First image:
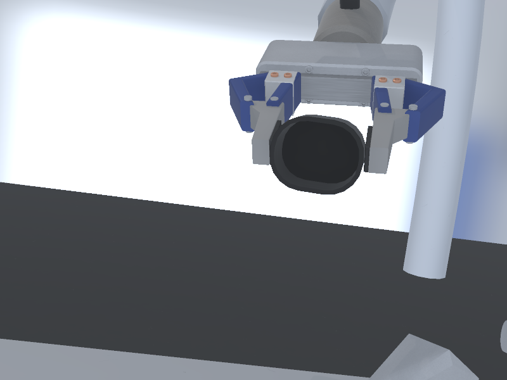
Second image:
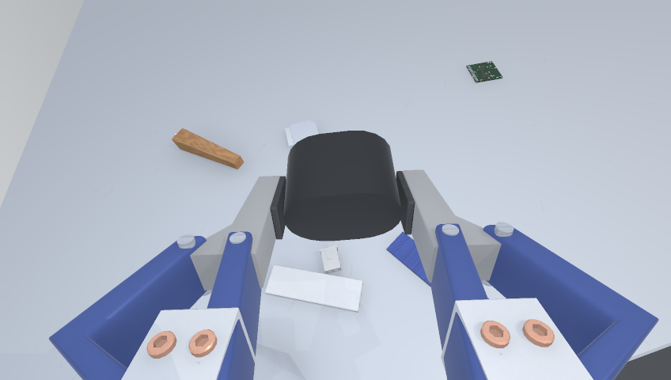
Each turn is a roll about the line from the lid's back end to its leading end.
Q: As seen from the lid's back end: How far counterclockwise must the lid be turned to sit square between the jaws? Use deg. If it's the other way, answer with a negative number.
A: -4.5

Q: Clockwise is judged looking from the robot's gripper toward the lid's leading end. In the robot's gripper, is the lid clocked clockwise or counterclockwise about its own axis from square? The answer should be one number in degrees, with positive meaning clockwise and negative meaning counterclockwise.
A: -4.5

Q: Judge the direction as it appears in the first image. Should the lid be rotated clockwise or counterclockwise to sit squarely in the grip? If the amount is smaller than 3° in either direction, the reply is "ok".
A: Counterclockwise

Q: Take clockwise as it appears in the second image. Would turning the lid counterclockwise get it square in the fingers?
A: No
